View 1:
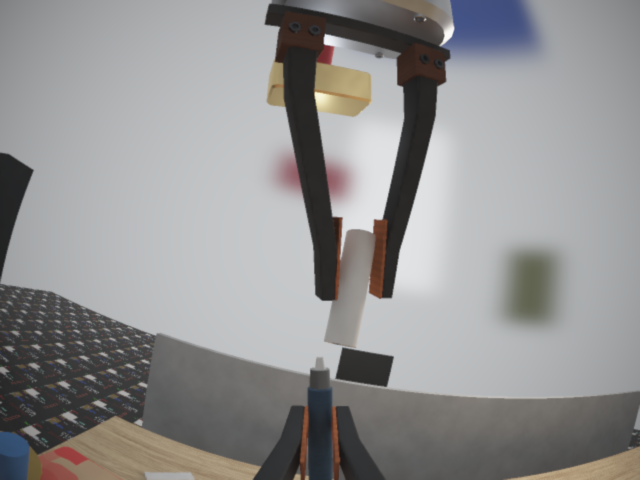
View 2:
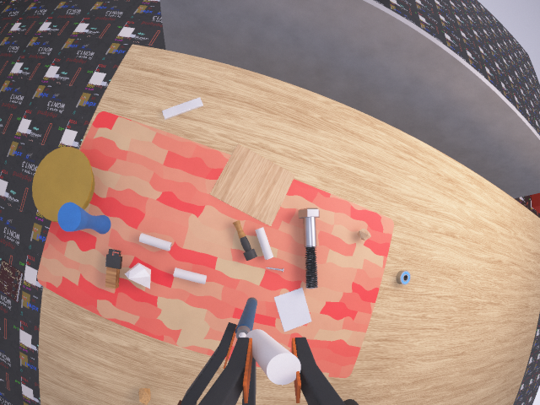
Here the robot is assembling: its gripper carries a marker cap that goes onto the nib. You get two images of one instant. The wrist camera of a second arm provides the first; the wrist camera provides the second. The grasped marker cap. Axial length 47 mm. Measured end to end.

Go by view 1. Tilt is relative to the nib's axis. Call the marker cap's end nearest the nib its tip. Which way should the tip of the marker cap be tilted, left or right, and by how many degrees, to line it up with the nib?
Right, 12.0 degrees
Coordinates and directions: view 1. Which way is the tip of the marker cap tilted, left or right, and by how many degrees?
Left, 12.0 degrees
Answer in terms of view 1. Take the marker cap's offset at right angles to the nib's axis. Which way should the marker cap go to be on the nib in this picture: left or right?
left
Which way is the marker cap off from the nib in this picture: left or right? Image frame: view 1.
right
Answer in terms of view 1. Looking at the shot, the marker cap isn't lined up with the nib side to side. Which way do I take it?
Left
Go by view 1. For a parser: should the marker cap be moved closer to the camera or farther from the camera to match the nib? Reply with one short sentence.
It should be moved closer to the camera.
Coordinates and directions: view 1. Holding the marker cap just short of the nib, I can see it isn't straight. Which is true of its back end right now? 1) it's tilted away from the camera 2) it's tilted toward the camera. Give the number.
1
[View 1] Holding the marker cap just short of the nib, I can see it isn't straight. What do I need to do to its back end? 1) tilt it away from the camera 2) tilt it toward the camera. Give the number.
2
